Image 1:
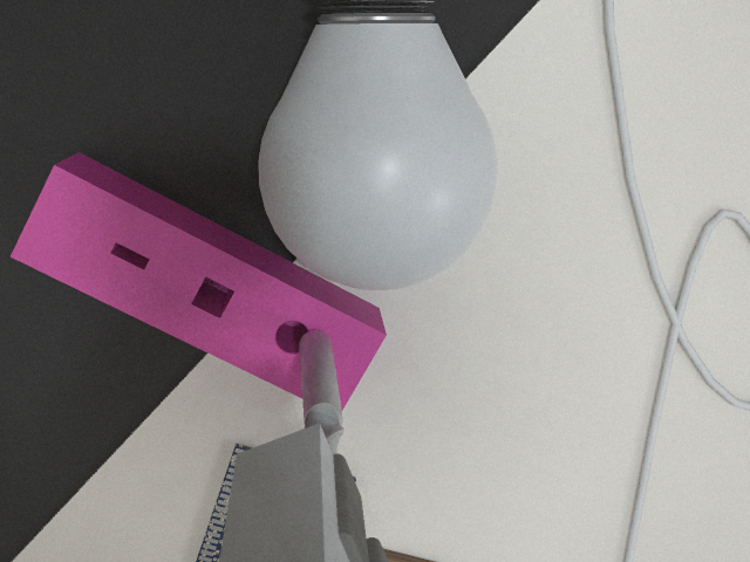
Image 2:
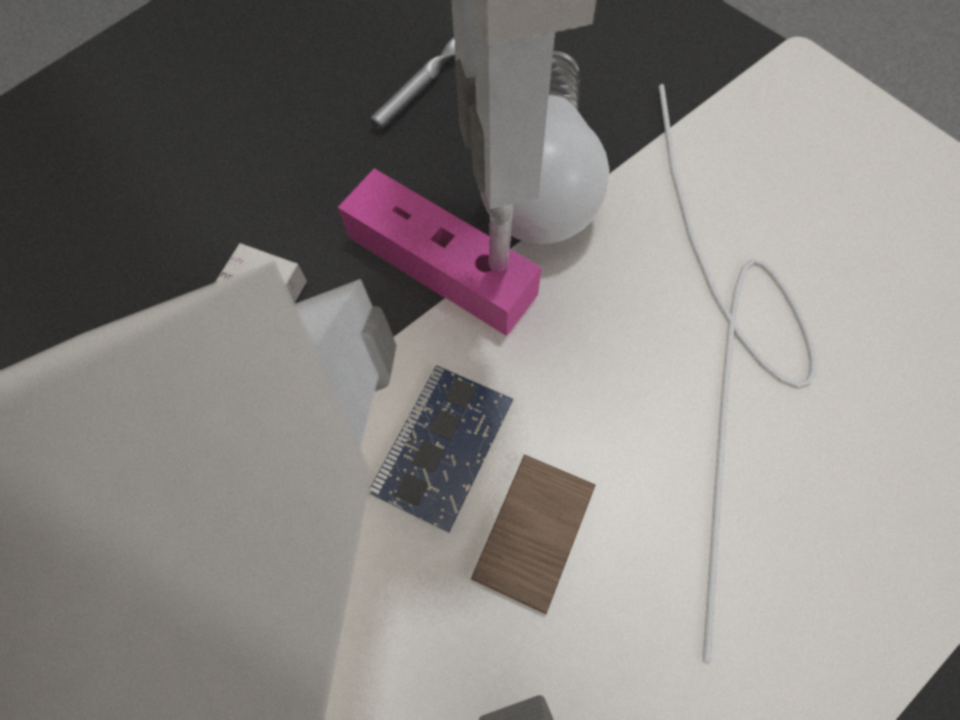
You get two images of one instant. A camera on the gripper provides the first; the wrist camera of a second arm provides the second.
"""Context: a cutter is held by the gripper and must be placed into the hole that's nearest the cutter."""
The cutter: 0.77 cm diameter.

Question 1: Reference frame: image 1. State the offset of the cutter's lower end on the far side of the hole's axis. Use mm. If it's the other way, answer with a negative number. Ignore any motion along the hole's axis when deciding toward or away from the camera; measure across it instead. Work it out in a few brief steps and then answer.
Image 1: leading end at (315, 343), hole at (292, 337)
Image 2: leading end at (498, 263), hole at (485, 263)
Let g be the gap along the axis, d the offset away from image 1's camera, and s the offset to the right in image 1
s ≈ 5.4 mm
In image 1 it looks 1.3 mm out along the axis: 0.32 g + 0.95 d - 0.04 s = 1.3
In image 2 it looks -0.5 mm out along the axis: 0.51 g - 0.85 d - 0.13 s = -0.5
Solving: g = 2.0 mm, d = 0.9 mm
=> 0.9
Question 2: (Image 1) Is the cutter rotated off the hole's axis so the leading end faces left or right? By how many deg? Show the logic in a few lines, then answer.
Leading end at (315, 343)
30 mm back along its center line: (321, 403)
If it were straight, that would be at (316, 392)
The difference has a component of 4.8 px right
At about 4.89 px/mm, that's 4.8 / 4.89 = 1.0 mm
Its rear end leans asin(1.0 / 30) = 2° that way, so its leading end points left
=> 2° left
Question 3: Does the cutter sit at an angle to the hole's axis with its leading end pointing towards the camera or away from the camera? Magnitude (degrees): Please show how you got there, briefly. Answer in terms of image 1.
If it were straight, the cutter would be seen about 19° from end-on
It's seen about 24° from end-on
Its rear end leans 24 - 19 = 5° away from the camera, so its leading end points towards the camera
=> 5° towards
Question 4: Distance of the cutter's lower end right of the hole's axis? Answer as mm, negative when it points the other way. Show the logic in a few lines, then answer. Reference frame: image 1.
Leading end at (315, 343), hole at (292, 337)
Gap along the axis ≈ 1.9 mm
Pushed straight in, it lands at (315, 341)
Its miss has a component of 22.6 px right
Scale that way ≈ 4.22 px/mm
Offset = 22.6 / 4.22 = 5.4 mm
=> 5.4
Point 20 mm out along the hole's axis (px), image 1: (291, 367)
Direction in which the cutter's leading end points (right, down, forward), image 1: [-0.10, -0.34, 0.93]
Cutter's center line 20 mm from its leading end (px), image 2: (499, 239)
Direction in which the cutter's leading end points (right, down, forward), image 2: [0.00, 0.30, 0.95]
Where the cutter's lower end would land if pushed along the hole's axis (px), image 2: (498, 266)
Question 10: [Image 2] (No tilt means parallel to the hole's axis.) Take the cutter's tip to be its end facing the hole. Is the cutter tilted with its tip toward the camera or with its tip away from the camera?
It's tilted 5° with its tip away from the camera.
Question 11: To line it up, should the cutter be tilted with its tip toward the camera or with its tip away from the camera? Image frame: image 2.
Tilt it 5° with its tip toward the camera.
